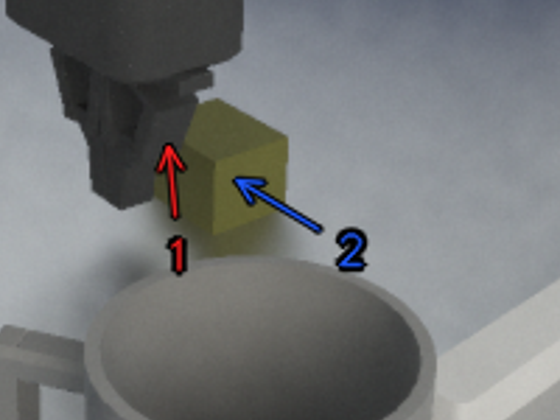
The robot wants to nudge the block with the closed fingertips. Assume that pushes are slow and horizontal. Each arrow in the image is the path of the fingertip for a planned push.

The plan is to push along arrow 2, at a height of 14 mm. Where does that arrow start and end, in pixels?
From (318, 229) to (237, 180)

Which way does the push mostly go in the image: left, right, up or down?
left

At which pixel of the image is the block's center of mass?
(215, 164)

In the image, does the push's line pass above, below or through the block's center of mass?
Through it

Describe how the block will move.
It slides along with almost no turn.
